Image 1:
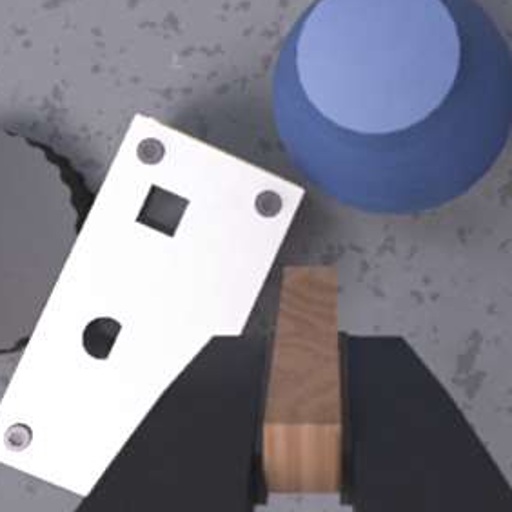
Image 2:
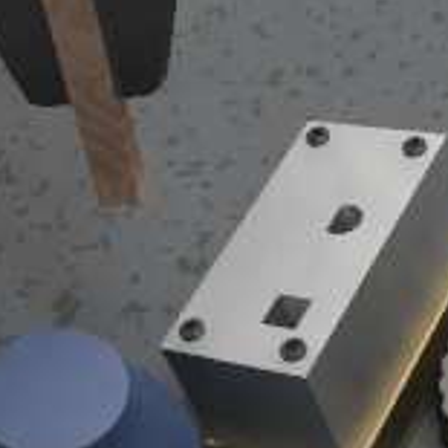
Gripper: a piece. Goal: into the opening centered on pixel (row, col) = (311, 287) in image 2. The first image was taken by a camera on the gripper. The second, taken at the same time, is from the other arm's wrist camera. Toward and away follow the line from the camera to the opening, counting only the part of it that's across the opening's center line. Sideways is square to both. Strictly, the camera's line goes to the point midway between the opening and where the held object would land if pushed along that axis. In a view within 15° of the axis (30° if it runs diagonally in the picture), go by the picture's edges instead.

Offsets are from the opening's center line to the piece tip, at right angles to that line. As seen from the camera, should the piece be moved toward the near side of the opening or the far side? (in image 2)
near
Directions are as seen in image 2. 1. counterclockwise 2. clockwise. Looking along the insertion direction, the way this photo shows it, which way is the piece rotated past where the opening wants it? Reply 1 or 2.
1
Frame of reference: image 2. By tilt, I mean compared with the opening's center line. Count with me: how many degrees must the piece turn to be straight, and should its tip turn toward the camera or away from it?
10 degrees, away from the camera.
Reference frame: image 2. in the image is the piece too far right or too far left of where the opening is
too far left
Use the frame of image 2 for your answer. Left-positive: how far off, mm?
19.3 mm
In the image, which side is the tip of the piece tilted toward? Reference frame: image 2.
Left
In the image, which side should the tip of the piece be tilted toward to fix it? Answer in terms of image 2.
Right
